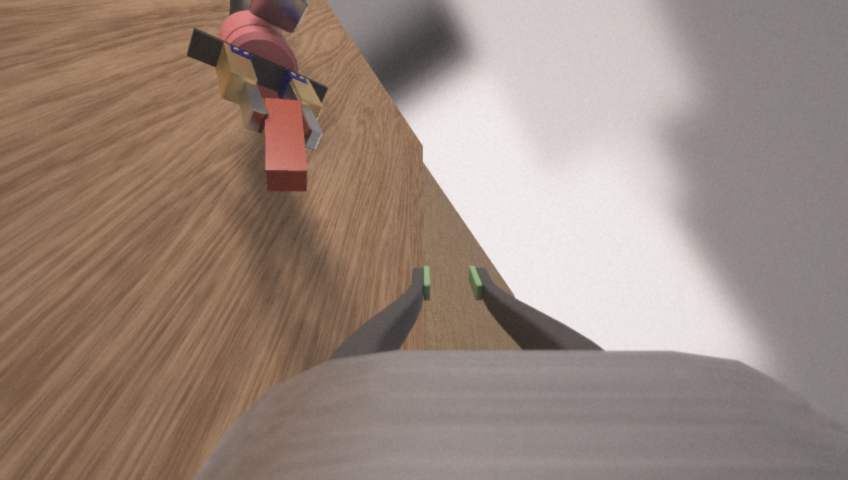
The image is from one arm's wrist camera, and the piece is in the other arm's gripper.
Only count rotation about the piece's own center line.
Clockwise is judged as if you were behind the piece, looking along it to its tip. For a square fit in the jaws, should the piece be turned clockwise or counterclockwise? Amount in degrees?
Counterclockwise, 23 deg
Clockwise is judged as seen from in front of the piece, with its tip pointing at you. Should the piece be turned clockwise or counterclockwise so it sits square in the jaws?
Clockwise
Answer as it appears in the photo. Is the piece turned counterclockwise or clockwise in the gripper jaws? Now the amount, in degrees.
Counterclockwise, 23 deg
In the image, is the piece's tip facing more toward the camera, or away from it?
Toward
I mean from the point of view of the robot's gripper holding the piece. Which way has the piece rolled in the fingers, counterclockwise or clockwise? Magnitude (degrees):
Clockwise, 23 deg
